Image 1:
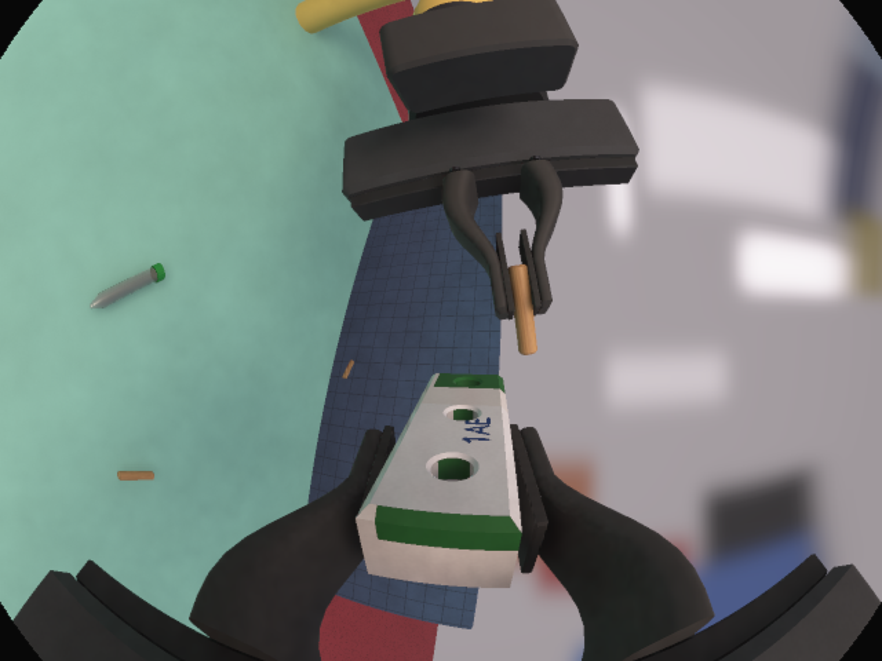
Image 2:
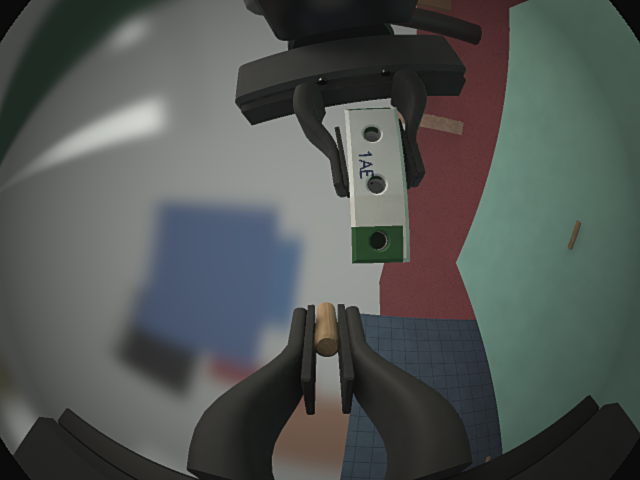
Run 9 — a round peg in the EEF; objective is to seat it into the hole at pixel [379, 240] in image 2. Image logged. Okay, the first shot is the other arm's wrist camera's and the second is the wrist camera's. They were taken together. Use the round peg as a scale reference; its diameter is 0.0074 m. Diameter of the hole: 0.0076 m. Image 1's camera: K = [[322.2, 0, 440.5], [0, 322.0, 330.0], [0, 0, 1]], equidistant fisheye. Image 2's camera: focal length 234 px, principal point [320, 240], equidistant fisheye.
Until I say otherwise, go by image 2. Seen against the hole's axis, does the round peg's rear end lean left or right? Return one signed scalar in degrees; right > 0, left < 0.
9.1
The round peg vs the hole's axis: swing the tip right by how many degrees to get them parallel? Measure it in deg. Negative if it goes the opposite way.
9.1
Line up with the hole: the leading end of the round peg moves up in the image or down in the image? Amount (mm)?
28.0 mm up
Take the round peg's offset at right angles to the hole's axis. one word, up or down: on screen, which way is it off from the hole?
down
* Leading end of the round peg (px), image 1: [528, 353]
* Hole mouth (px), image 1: [468, 381]
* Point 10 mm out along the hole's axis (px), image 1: [468, 349]
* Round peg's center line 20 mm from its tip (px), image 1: [521, 301]
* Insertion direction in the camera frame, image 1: [0.01, 0.98, 0.18]
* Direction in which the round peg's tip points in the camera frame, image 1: [0.16, 0.98, 0.14]
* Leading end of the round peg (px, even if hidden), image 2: [326, 310]
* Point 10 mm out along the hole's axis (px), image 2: [381, 240]
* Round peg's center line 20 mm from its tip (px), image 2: [326, 328]
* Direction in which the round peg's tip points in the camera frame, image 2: [0.02, -0.01, 1.00]
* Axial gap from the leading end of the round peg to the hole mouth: 2.4 mm
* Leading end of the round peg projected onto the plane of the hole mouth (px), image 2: [327, 308]
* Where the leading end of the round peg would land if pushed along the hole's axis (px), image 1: [527, 359]
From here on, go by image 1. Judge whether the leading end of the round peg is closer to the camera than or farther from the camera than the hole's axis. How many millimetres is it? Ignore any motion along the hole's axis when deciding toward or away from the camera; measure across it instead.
28.6 mm farther
